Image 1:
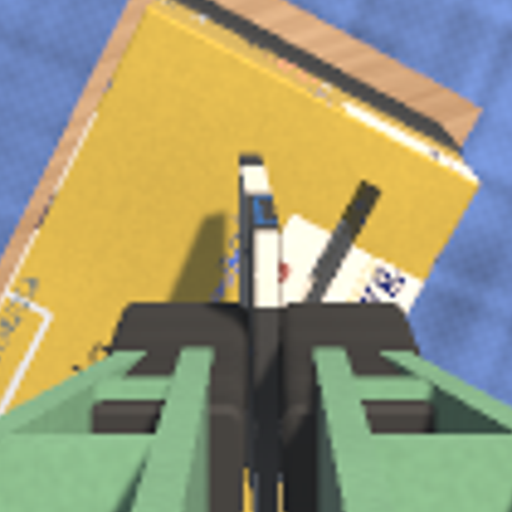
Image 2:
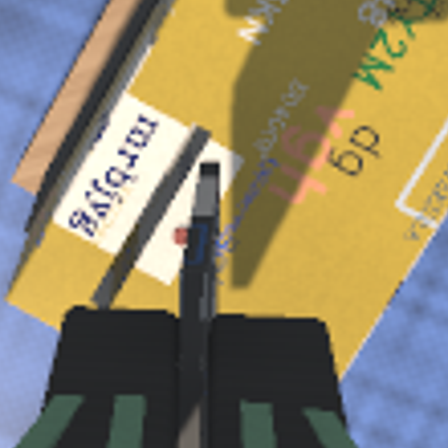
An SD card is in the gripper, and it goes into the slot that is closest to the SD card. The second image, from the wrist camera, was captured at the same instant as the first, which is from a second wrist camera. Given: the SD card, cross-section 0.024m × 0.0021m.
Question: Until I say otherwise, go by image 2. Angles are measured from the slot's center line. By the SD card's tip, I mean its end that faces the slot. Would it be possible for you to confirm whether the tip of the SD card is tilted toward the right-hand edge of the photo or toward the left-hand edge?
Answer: It is tilted toward the right-hand edge.
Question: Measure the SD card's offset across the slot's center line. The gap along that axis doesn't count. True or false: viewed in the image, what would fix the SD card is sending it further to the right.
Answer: False
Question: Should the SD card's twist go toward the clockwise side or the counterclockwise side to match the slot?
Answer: clockwise
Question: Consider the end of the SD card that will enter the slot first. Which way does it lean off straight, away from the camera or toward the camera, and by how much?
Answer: Away from the camera, 2°
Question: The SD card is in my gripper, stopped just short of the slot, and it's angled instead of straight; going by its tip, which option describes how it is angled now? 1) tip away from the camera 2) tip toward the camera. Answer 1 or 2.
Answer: 1
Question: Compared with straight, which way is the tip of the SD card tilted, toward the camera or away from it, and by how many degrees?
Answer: Away from the camera, 2°
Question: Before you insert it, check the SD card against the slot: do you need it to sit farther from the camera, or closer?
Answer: Closer
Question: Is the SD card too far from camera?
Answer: Yes
